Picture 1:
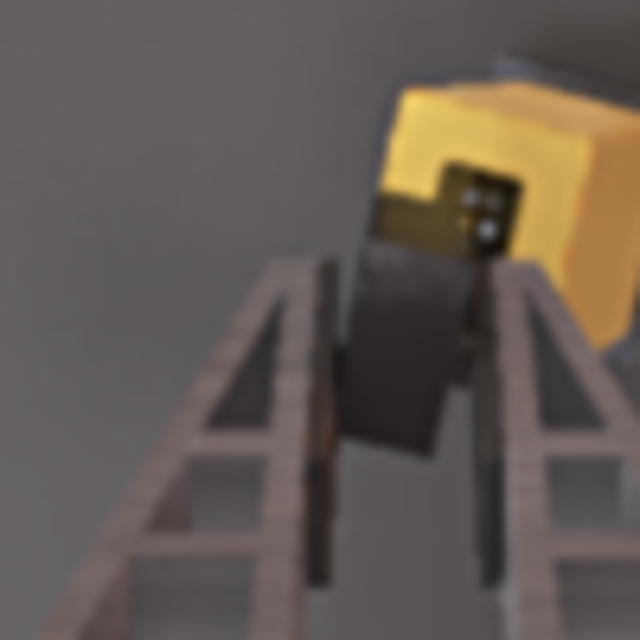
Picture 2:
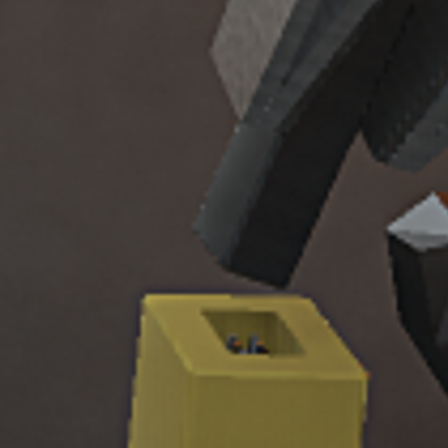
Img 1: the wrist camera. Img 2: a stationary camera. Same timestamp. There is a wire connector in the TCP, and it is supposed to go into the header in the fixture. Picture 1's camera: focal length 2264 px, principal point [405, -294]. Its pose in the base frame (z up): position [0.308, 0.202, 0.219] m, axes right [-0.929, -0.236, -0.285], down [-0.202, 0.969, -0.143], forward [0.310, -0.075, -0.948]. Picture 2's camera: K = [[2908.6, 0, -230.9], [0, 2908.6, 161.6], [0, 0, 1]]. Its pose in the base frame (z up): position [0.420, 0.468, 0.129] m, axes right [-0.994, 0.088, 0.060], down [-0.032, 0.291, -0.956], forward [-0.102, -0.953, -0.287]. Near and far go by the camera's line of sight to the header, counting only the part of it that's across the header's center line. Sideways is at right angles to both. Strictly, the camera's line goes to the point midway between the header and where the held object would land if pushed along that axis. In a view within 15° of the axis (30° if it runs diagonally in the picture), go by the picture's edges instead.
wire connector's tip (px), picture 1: [402, 266]
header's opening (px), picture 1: [467, 240]
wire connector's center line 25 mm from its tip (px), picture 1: [401, 335]
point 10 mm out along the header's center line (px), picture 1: [433, 251]
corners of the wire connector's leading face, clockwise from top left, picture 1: [376, 185], [459, 204], [427, 347], [344, 328]
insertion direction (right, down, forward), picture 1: [0.28, 0.14, 0.95]
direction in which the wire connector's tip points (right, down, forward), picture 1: [0.00, 0.07, 1.00]
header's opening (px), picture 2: [253, 332]
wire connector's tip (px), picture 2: [238, 259]
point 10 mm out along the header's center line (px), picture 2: [265, 226]
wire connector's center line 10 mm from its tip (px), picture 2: [283, 157]
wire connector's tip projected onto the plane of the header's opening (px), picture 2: [229, 339]
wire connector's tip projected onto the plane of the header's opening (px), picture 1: [429, 257]
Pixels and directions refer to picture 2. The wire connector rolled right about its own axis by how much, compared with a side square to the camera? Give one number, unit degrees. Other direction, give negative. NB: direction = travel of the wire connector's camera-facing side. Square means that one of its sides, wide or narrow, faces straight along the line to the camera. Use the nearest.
21
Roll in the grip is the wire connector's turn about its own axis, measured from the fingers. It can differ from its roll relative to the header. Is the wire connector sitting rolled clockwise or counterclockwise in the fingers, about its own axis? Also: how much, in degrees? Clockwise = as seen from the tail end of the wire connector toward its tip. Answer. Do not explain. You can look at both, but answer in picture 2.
clockwise, 13°
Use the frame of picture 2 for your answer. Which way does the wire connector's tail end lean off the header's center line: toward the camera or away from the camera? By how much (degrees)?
away, 4°
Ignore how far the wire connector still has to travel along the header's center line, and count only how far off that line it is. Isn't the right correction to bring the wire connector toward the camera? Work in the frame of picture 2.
No
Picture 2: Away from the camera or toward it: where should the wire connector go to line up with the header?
Away from it
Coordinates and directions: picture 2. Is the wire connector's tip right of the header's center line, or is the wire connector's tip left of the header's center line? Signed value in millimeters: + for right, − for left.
-2.0
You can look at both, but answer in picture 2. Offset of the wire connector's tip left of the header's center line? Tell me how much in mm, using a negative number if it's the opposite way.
2.0
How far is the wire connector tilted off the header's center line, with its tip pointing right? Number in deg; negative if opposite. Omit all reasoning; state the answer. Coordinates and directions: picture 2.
-17
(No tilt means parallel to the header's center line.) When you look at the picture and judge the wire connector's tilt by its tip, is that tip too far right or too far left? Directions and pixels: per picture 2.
The tip is too far left.
